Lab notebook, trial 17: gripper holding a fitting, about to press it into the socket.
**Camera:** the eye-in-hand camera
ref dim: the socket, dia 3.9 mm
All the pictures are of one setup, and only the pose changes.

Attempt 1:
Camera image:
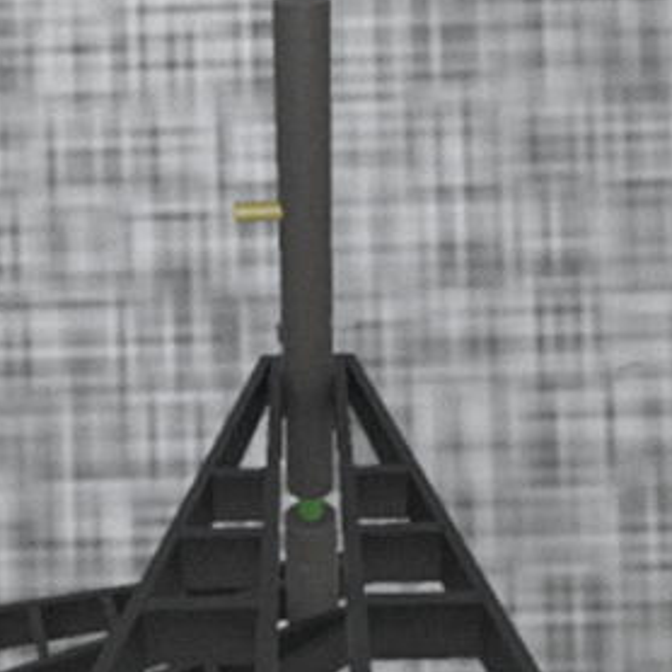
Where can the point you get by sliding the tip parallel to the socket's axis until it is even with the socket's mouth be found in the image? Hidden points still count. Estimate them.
(310, 514)

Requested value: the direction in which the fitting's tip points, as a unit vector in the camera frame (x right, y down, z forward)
[0.01, 0.93, 0.36]

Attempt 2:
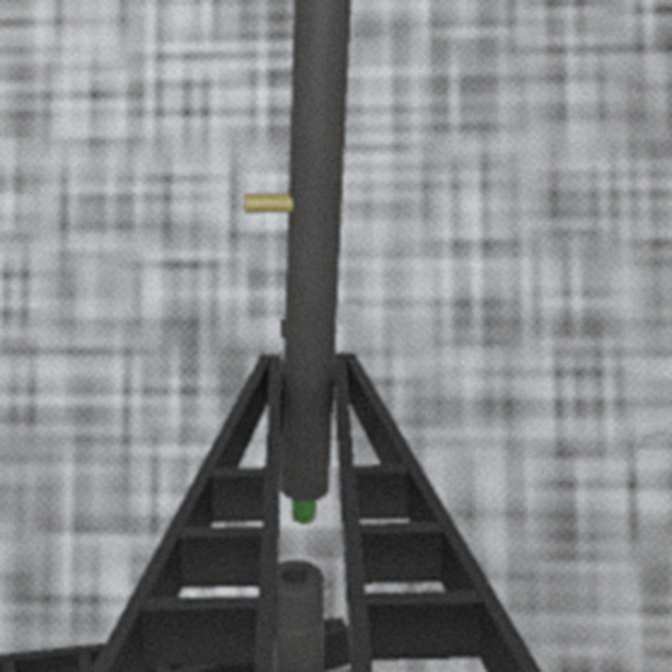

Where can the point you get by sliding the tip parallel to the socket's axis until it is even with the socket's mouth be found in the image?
(303, 541)

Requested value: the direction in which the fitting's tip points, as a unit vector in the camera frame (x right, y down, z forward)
[-0.04, 0.95, 0.30]

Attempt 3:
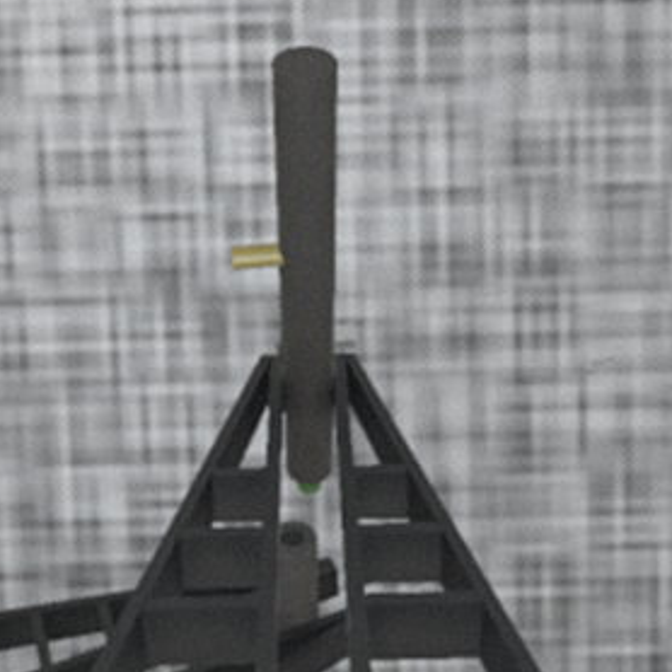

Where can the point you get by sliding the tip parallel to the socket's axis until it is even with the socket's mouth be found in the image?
(310, 532)

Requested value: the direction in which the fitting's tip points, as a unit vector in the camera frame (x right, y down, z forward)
[0.00, 0.78, 0.63]
